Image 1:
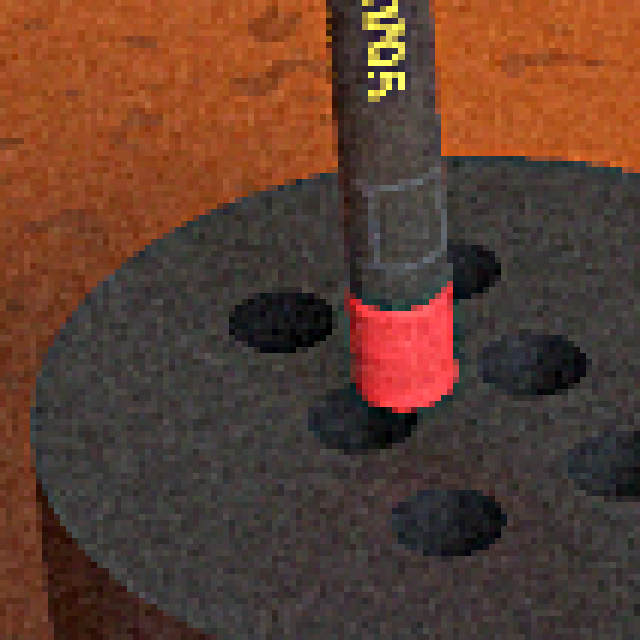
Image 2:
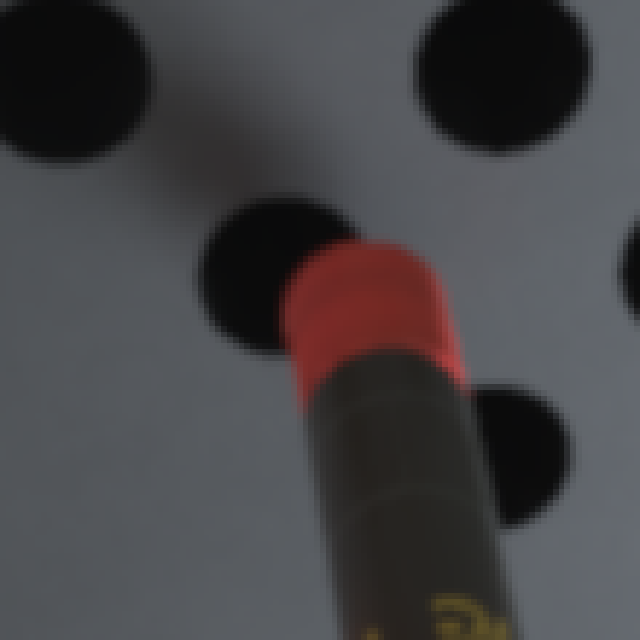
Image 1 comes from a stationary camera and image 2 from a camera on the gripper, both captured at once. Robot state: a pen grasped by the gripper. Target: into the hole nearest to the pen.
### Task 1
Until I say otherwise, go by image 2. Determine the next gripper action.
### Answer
Swing the pen's tail end 4° closer to the camera, pivoting on its leading end. Shift the pen 4 mm left. Then guide it straight in.
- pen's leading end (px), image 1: [405, 385]
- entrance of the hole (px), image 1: [362, 418]
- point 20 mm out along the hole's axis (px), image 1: [351, 212]
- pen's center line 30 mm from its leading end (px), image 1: [383, 81]
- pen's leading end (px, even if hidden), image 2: [363, 302]
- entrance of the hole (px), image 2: [284, 277]
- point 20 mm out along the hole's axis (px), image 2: [321, 474]
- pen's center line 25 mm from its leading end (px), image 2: [421, 590]
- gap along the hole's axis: 4 mm
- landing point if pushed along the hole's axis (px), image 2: [355, 268]
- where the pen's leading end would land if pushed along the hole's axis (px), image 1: [406, 422]
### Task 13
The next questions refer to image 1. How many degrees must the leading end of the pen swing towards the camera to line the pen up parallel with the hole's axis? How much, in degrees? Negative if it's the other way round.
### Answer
+3
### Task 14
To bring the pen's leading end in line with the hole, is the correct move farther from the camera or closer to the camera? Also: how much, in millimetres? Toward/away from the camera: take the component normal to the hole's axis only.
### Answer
farther, 1 mm
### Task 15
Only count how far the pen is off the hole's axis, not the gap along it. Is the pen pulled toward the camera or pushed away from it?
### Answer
pulled
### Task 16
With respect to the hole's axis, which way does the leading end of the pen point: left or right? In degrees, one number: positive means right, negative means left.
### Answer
+1
